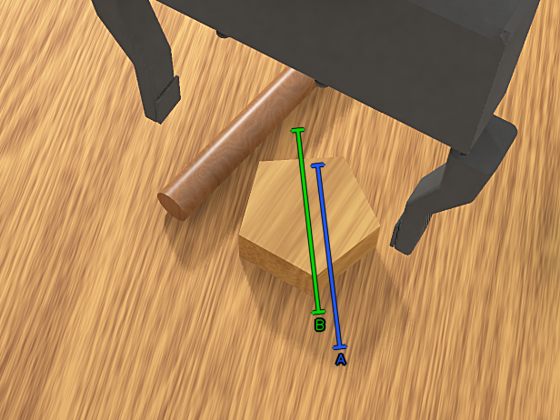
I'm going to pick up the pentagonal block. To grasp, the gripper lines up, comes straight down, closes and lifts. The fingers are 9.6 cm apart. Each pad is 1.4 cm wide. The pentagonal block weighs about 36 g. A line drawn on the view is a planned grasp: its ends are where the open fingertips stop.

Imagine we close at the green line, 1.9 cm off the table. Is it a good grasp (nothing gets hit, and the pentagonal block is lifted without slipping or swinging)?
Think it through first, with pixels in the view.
Open fingertips: [297, 130] and [318, 312]
Way in: clear.
The fingers overlap it by 0.3 cm from their tips.
Width at the pads: 6.1 cm
Once gripped, the pads press on it head-on.
Weight: about 36 g
Center of mass: [306, 221], 0.2 cm horizontally from the middle of where it's gripped
The pads can hold that.
Answer: Yes
